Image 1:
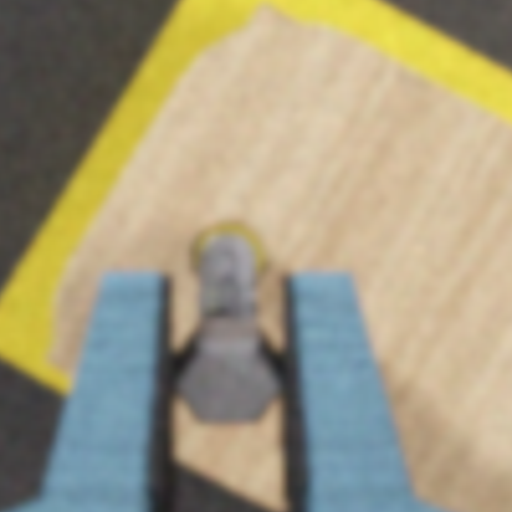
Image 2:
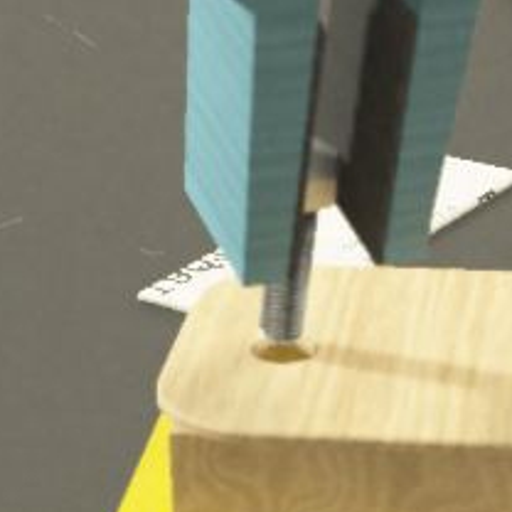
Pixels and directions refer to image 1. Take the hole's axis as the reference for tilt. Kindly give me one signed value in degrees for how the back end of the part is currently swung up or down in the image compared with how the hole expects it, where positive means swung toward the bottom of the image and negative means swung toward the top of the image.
+16°
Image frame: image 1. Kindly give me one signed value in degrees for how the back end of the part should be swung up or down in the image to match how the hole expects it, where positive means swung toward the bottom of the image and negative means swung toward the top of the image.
-16°
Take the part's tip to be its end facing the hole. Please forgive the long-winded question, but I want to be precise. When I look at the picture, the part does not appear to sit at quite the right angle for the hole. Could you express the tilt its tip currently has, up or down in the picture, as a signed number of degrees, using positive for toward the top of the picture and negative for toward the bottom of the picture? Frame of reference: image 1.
+16°
